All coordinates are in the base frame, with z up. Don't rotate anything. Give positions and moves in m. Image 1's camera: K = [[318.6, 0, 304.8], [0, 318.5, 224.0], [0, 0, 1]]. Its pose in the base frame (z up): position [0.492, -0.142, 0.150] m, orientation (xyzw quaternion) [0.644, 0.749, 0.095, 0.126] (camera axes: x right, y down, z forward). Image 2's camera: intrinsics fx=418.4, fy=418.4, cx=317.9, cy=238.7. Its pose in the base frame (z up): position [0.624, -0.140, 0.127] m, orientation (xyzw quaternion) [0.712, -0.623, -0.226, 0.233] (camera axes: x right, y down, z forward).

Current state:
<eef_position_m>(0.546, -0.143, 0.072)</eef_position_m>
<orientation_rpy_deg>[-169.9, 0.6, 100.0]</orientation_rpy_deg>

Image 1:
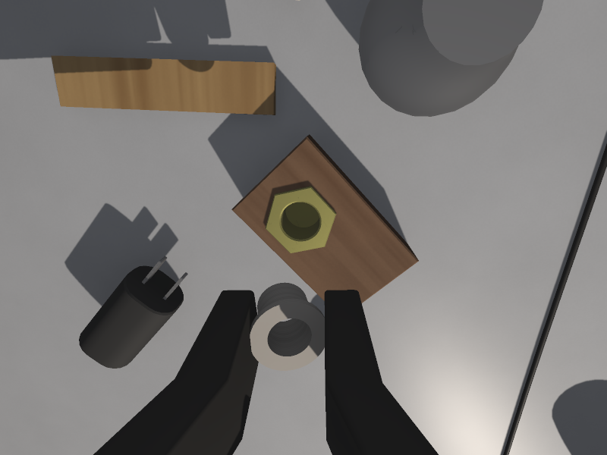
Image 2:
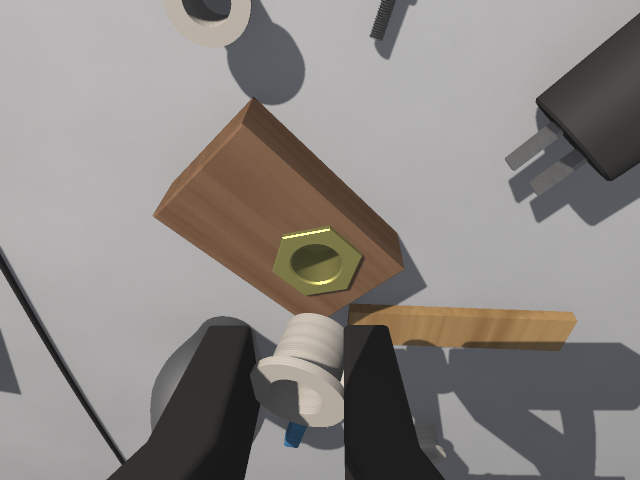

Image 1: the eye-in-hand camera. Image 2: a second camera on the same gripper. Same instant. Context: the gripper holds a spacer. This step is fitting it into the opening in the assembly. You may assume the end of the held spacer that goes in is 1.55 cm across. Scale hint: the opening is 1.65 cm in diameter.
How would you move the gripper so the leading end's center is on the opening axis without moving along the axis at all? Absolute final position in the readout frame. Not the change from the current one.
(0.531, -0.143, 0.072)

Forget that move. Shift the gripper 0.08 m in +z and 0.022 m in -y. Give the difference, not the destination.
(0.000, -0.022, 0.080)
